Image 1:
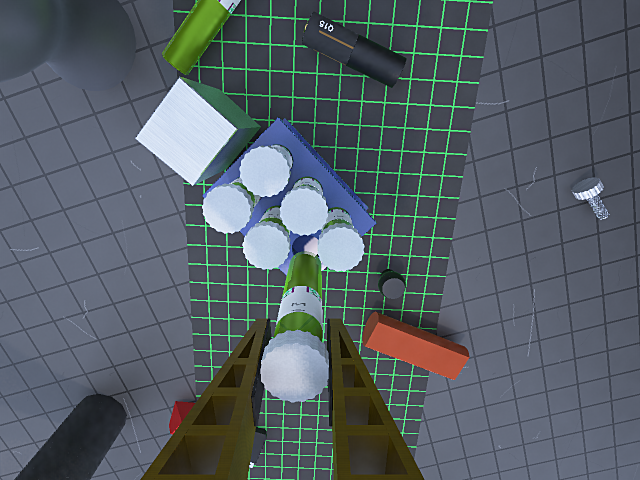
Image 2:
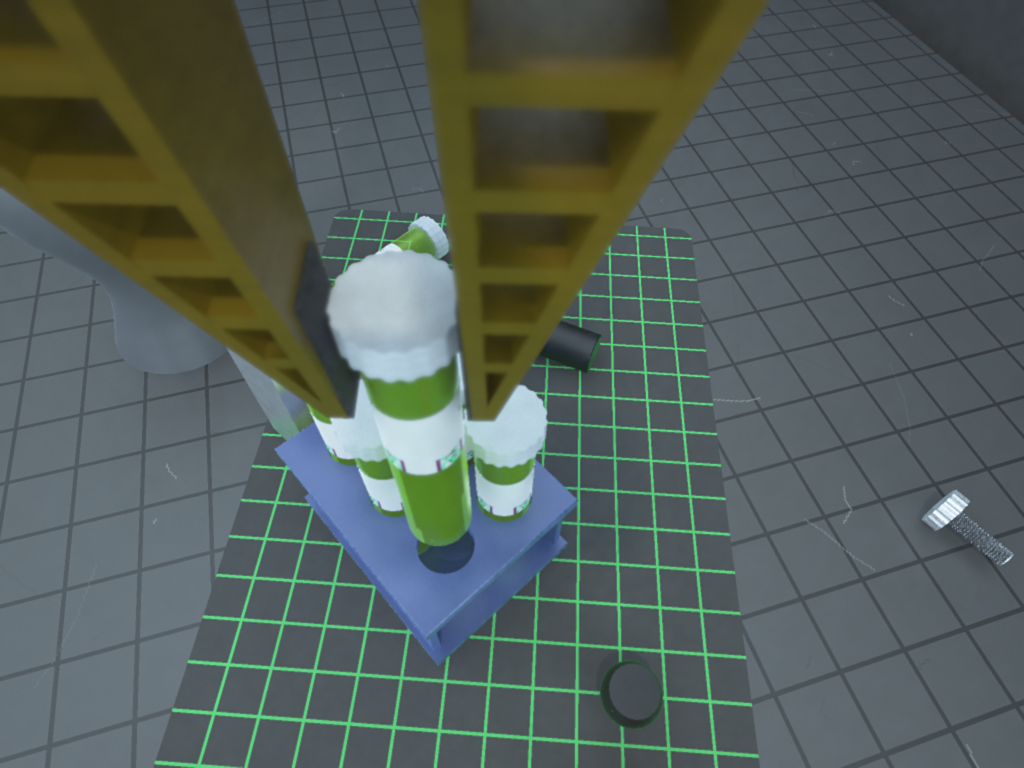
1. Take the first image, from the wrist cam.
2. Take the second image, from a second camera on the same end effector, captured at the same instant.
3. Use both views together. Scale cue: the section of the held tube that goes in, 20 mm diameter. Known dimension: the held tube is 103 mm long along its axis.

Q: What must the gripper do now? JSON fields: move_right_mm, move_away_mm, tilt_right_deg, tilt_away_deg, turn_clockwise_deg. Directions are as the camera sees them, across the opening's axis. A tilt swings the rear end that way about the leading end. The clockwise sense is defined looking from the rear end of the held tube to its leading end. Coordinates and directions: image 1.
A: {"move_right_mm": -0.4, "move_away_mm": -1.0, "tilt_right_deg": 0, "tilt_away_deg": 0, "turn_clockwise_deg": 0}
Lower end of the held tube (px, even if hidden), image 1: (305, 265)
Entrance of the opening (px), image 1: (306, 248)
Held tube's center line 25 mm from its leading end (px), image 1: (303, 282)
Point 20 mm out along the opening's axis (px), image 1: (305, 259)
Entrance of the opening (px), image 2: (445, 544)
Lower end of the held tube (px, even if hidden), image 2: (440, 516)
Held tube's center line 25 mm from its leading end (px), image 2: (433, 482)
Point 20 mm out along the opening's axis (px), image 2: (441, 523)
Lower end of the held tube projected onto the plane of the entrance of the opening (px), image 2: (446, 547)
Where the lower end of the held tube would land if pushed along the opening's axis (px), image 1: (307, 250)
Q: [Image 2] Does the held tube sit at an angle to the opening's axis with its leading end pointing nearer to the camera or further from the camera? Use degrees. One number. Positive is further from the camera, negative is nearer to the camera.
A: 0
